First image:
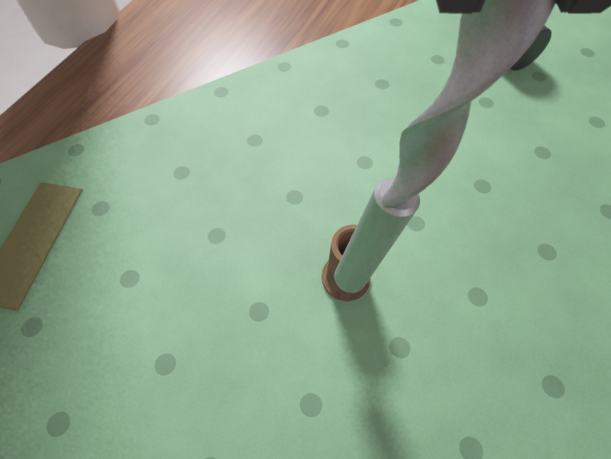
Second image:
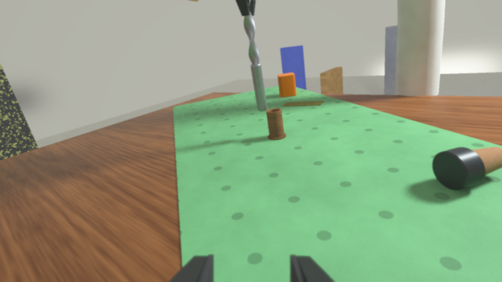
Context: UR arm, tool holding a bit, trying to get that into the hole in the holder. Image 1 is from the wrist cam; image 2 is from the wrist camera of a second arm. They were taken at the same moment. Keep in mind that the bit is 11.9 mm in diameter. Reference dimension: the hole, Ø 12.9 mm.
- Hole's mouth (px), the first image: [354, 245]
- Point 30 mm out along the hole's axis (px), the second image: [270, 84]
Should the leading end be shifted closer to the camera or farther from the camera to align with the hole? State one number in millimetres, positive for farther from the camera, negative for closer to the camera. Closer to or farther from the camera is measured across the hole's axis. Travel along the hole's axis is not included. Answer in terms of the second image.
-6.2
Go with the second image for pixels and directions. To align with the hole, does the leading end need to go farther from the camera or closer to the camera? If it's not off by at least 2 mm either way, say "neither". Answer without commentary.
Closer
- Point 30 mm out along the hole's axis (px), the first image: [366, 203]
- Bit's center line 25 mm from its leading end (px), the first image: [367, 247]
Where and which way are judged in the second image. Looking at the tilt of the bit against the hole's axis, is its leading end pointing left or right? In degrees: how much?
1 deg right
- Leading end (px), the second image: [262, 109]
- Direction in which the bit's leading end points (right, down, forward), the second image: [0.16, 0.88, 0.45]
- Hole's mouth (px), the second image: [273, 110]
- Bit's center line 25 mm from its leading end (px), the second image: [259, 89]
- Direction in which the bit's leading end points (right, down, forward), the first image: [-0.11, 0.49, 0.86]
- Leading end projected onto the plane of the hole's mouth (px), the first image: [349, 279]
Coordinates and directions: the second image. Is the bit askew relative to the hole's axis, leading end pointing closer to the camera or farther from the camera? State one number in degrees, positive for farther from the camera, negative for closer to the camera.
6
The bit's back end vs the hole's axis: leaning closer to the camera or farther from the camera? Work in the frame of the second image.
Closer
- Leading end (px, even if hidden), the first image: [349, 278]
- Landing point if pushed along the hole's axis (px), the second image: [262, 110]
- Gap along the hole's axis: 0.7 mm
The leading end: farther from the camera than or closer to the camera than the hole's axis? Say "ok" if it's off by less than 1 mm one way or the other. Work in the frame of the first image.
Closer
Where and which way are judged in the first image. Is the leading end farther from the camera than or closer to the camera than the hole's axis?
Closer
